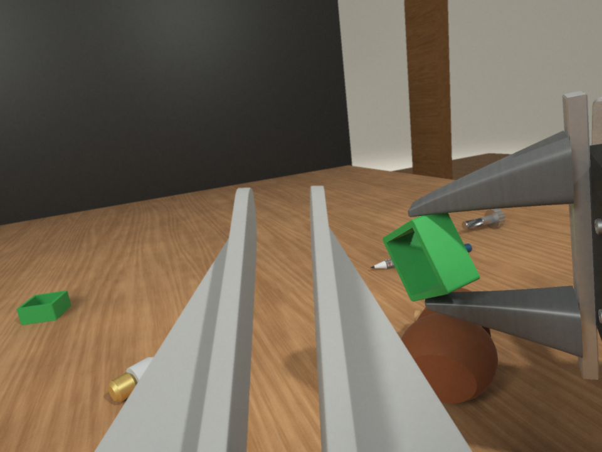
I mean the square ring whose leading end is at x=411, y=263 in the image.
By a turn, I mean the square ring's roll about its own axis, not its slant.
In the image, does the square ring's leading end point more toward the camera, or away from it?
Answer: Toward
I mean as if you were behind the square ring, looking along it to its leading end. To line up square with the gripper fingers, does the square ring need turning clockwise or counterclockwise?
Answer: Counterclockwise
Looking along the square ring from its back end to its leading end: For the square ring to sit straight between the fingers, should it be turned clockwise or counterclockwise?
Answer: Counterclockwise
